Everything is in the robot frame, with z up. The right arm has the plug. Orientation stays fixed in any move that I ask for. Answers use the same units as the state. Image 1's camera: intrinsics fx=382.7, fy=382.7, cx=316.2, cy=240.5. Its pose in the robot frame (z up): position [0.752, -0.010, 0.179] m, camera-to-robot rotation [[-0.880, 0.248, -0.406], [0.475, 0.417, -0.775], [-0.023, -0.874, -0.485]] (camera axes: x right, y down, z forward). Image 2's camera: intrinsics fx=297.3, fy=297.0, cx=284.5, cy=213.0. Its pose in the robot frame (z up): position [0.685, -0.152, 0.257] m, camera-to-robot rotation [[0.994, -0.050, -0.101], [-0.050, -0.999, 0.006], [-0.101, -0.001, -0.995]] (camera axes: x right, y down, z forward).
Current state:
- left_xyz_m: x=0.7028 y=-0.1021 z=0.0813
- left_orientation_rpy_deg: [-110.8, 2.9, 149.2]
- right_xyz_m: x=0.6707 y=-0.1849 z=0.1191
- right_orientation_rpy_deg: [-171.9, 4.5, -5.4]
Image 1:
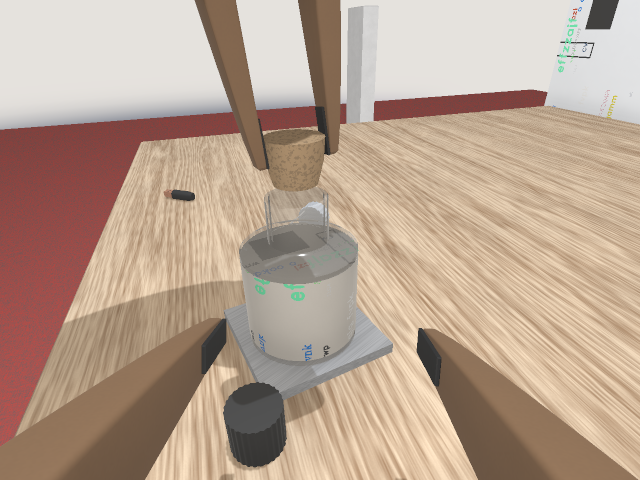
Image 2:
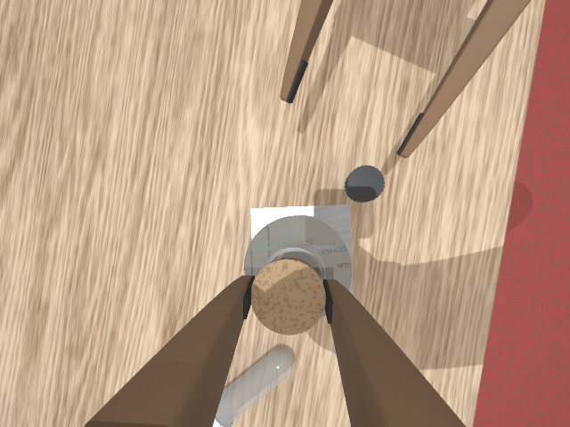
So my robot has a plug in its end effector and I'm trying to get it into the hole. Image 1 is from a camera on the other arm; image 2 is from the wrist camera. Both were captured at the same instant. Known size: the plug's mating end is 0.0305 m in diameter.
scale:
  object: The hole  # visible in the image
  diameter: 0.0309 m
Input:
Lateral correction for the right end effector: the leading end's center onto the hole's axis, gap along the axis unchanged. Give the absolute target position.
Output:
x=0.6707 y=-0.1849 z=0.1191
